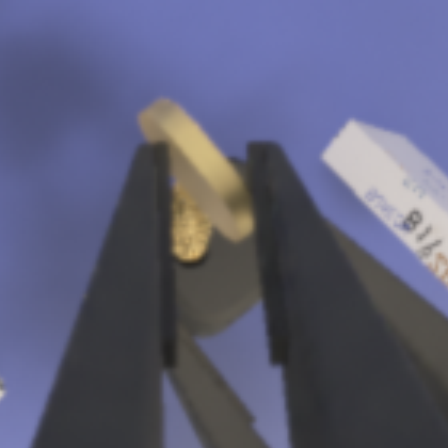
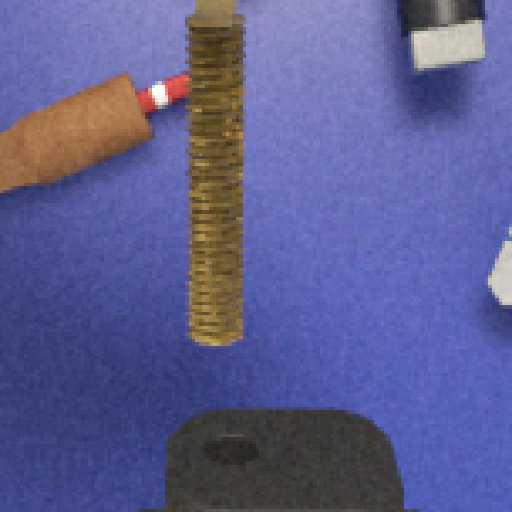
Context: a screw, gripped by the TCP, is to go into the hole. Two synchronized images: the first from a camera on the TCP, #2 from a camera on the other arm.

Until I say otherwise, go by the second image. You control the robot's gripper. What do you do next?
Swing the screw's rear end 3.4 degrees toward the camera, pivoting on its leading end. Shift the screw 2.0 mm right. Then guide it straight in.
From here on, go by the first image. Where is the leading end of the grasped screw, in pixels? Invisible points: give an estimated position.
(188, 241)
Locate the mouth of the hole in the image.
(190, 249)
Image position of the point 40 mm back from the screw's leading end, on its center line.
(199, 167)
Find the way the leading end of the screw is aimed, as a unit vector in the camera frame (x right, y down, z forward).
[0.00, 0.32, 0.95]
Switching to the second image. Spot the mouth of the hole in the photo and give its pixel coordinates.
(232, 448)
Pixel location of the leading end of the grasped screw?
(215, 336)
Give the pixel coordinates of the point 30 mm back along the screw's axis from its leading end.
(215, 40)
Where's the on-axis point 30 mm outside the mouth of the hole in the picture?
(236, 190)
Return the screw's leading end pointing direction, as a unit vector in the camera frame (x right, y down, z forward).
[0.00, 0.88, 0.48]
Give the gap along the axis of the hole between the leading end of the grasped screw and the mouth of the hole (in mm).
14.1 mm
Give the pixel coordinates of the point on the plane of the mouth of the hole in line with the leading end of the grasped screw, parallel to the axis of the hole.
(214, 450)
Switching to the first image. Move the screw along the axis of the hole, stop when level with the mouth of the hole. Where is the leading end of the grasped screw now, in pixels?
(182, 257)
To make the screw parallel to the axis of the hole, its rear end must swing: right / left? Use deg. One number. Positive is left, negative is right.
-2.2
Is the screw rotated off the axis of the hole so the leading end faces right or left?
Right
